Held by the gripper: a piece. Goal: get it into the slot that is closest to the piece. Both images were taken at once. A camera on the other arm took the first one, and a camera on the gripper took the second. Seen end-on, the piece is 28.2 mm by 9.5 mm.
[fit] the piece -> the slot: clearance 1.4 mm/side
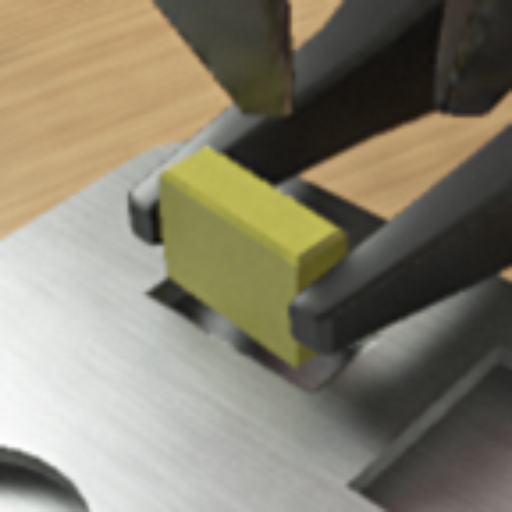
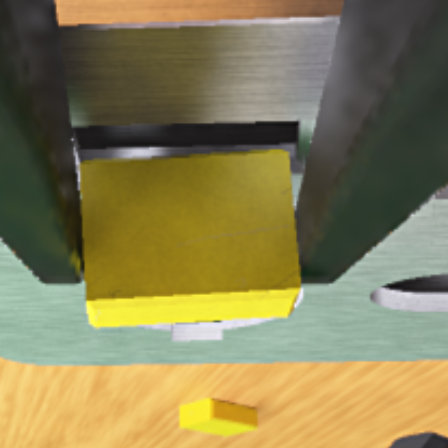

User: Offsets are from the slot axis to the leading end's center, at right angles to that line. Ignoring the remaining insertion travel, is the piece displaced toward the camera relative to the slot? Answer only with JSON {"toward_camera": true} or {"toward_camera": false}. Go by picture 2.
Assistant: {"toward_camera": false}

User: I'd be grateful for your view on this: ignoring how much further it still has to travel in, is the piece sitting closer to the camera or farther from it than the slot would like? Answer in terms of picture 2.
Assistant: farther

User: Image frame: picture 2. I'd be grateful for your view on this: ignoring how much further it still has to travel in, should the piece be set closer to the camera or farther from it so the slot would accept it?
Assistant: closer

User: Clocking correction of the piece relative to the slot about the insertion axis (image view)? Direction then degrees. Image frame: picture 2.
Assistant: CCW 3.0 deg

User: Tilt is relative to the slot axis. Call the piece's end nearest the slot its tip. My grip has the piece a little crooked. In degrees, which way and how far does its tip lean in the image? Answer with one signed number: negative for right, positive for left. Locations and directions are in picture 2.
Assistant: 3.4°

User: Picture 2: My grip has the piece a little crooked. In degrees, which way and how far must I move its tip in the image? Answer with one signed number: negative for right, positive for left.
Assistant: -3.4°
